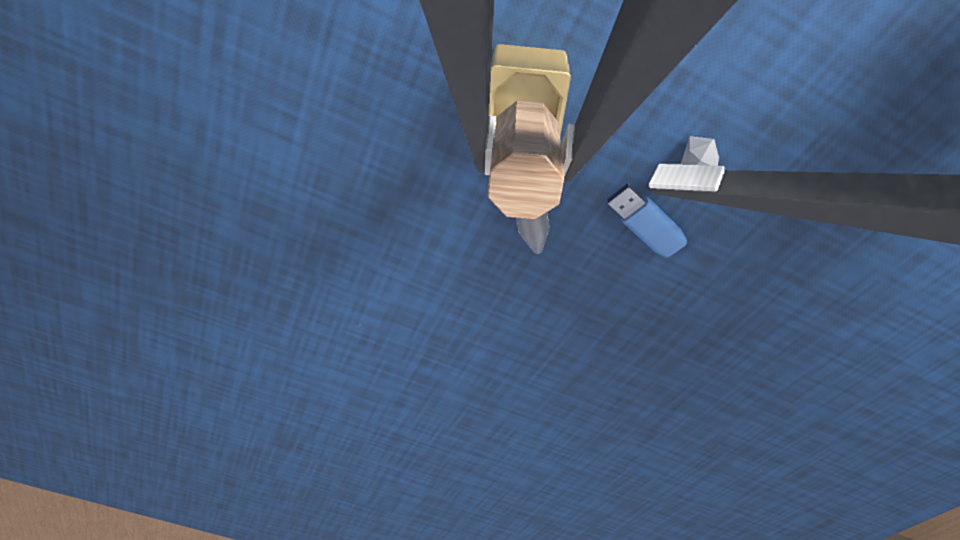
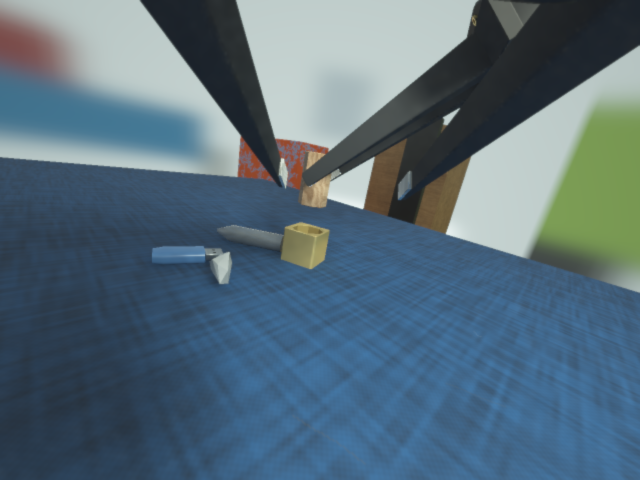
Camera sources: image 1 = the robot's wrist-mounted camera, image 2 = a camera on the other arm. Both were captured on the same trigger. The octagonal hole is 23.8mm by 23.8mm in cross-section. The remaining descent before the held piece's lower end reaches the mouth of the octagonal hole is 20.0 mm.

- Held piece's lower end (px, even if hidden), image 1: (526, 130)
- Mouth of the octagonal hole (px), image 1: (525, 108)
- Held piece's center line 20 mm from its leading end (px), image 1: (525, 157)
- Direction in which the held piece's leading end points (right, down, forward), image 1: [0.08, -0.62, 0.78]
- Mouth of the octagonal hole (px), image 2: (308, 228)
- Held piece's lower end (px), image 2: (311, 204)
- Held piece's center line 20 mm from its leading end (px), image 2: (315, 179)
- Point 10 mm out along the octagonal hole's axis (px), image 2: (310, 216)
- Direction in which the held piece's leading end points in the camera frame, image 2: [-0.17, 0.94, 0.29]
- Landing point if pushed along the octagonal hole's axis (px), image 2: (307, 228)
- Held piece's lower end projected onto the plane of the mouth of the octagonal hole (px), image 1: (526, 108)
